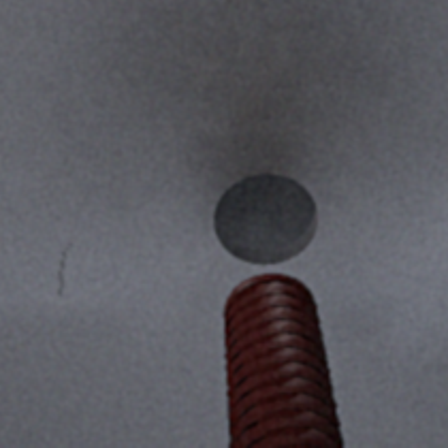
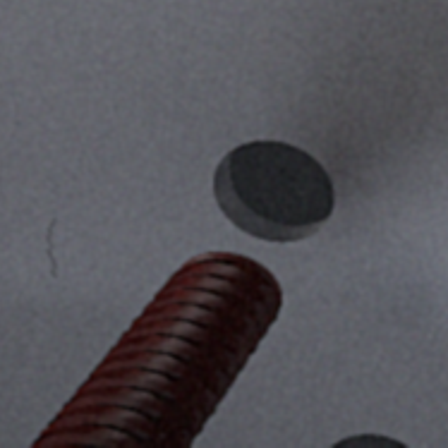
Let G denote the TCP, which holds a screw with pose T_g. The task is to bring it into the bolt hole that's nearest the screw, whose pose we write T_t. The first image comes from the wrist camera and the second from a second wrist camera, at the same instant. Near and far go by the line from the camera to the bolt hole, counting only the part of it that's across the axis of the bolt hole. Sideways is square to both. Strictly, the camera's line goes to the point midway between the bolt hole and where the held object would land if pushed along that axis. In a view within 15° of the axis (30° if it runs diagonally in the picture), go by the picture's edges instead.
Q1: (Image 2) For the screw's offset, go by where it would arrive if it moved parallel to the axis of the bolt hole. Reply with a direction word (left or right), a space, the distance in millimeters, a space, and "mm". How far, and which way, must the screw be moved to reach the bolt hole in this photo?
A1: left 2.5 mm

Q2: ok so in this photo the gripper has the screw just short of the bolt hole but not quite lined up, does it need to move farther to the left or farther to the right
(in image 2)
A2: farther to the left

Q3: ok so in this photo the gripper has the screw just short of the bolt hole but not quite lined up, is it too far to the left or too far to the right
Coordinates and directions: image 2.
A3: too far to the right

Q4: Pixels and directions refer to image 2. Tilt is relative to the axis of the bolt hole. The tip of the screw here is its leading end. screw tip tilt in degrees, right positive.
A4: -4.1

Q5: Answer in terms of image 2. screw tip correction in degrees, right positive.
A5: 4.1

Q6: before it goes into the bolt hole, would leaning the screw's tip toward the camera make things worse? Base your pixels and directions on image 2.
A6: yes

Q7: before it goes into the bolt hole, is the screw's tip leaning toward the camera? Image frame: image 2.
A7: yes

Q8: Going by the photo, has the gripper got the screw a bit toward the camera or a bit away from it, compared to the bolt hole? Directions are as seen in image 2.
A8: A bit away from the camera, 2.7 mm.
